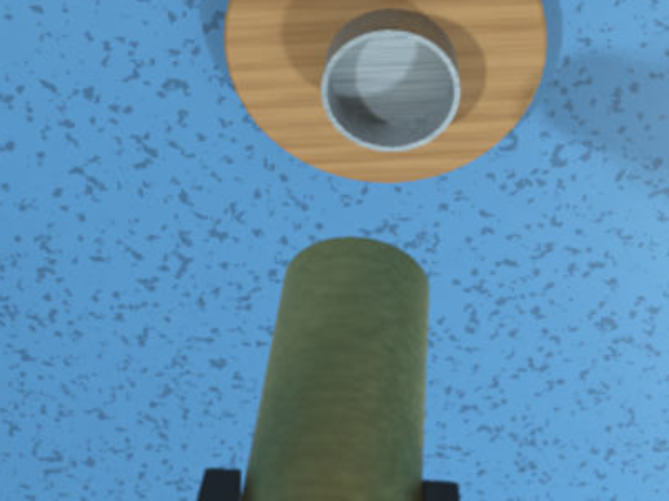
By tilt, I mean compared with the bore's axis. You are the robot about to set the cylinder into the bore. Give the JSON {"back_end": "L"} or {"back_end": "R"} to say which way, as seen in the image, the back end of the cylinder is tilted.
{"back_end": "L"}
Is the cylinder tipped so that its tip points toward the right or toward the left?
Its tip points toward the right.
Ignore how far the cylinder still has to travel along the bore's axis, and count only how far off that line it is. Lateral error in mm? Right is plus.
-4.2 mm
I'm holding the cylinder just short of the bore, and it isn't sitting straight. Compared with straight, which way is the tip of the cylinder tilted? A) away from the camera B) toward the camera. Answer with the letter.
B
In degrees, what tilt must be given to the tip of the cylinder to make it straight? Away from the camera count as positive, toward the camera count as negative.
+8.2°
